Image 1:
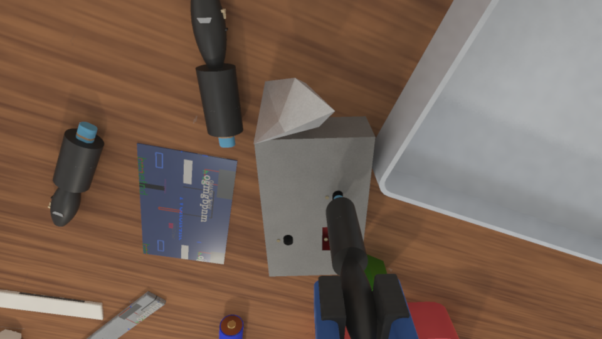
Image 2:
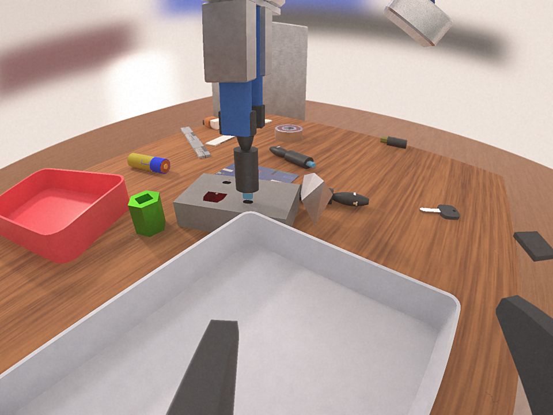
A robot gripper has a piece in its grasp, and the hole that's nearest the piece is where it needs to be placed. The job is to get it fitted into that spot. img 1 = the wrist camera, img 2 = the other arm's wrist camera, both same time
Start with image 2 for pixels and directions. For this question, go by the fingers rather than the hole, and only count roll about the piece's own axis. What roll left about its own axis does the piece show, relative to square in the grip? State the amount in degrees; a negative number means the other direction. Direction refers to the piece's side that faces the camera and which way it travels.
0
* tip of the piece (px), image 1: (338, 201)
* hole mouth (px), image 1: (337, 197)
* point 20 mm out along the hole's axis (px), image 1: (342, 223)
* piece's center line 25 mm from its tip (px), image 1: (345, 236)
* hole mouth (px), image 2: (248, 201)
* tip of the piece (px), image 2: (247, 197)
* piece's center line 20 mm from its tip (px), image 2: (246, 174)
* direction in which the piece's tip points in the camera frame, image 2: [-0.01, 0.85, 0.53]
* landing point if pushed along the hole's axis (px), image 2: (248, 201)
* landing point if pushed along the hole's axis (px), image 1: (337, 197)
